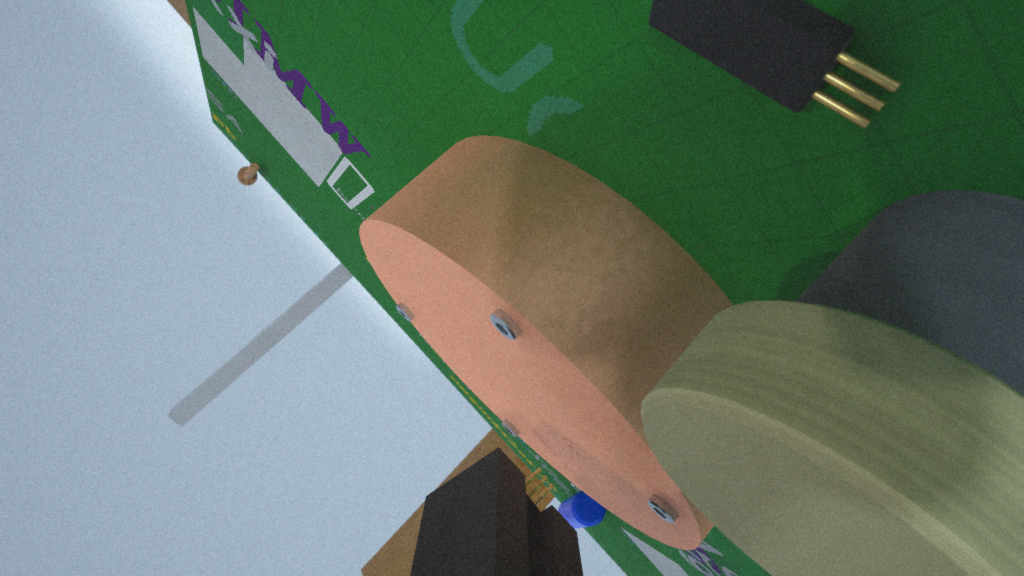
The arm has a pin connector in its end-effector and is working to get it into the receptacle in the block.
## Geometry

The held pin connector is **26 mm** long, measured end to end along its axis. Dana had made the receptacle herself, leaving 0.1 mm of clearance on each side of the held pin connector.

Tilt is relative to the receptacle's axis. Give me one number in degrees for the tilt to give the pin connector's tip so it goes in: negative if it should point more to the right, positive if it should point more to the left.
+4°
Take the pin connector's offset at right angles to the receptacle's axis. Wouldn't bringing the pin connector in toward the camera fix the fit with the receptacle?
No
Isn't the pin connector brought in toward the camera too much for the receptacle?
Yes
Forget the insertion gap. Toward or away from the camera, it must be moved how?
Away from the camera
